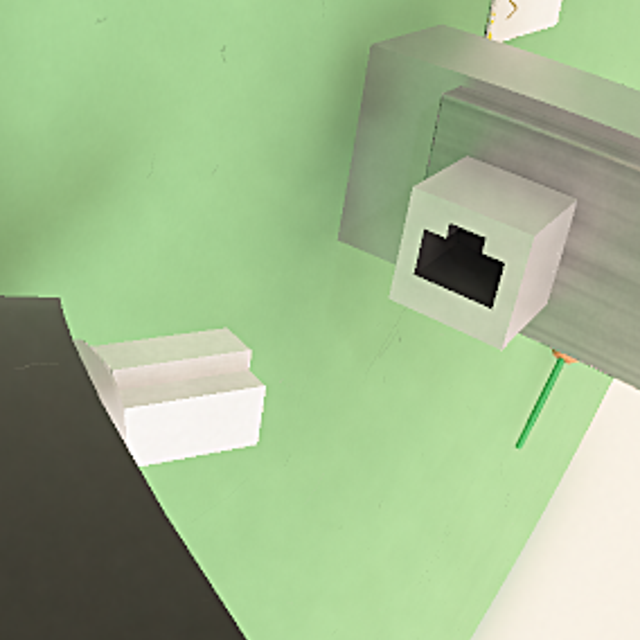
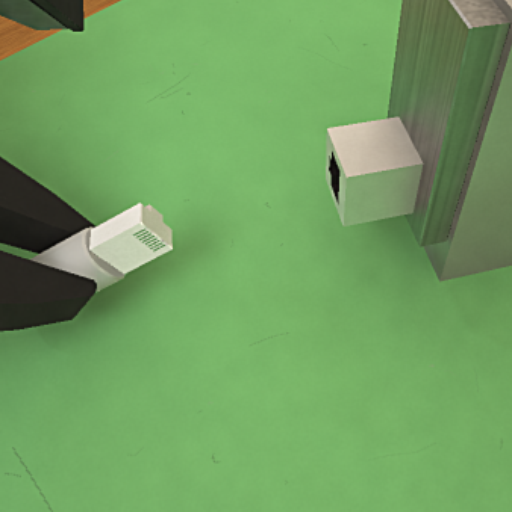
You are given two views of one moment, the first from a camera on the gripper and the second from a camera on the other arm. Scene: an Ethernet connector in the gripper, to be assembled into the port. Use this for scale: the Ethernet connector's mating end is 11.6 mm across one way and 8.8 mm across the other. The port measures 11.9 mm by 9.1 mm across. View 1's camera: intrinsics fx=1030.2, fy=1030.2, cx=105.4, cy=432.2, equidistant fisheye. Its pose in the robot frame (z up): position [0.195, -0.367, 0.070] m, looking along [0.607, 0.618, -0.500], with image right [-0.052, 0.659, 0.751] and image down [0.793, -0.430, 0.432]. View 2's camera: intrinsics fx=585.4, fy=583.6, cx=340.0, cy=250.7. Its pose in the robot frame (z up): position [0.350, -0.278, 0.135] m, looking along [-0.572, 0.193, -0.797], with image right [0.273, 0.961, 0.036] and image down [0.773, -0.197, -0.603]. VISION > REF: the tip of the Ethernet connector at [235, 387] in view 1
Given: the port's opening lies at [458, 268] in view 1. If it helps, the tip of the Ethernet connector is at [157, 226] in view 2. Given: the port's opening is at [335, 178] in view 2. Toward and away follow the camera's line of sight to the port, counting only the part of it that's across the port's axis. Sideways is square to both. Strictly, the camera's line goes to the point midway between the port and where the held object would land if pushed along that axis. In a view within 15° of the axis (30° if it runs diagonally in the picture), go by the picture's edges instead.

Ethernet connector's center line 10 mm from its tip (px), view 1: [144, 401]
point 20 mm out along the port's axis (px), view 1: [389, 322]
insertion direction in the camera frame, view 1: [0.66, -0.43, 0.62]
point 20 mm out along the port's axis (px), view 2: [254, 192]
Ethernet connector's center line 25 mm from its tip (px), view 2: [74, 269]
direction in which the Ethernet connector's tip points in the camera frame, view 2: [0.88, -0.43, -0.21]
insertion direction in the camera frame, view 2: [0.96, -0.20, 0.19]
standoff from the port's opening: 44.0 mm
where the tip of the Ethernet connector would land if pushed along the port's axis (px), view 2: [334, 193]
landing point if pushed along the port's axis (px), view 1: [423, 255]
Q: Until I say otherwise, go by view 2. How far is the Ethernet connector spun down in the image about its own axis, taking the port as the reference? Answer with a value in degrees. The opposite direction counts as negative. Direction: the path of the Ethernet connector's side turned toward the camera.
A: -5
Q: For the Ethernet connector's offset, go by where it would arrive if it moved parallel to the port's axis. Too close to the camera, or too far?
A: Too far.
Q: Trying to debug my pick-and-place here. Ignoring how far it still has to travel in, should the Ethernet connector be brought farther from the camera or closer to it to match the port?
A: Closer
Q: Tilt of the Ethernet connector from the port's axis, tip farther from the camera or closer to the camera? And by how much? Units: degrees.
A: closer, 22°
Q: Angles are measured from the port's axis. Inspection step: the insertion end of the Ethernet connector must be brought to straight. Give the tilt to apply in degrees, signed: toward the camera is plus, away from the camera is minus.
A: -22°
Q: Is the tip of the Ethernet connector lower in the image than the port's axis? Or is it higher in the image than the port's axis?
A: lower
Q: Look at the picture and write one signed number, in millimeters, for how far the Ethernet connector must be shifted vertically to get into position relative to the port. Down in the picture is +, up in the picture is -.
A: -3.6 mm
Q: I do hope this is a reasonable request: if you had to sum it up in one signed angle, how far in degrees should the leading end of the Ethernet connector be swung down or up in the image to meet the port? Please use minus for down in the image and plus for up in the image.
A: -16°
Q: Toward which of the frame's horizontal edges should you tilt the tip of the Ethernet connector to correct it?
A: Toward the bottom edge
